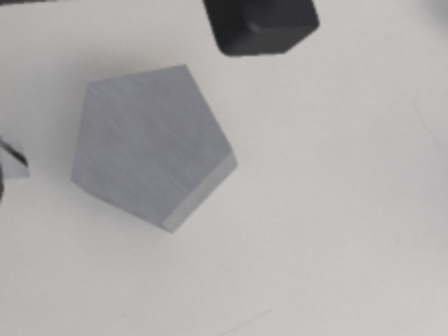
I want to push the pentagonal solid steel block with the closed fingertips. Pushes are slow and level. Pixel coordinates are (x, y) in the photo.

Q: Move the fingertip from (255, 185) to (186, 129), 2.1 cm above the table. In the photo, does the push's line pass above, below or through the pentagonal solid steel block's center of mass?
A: Above it

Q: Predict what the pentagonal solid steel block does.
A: It slides, and turns counterclockwise by about 30° (seen from above).
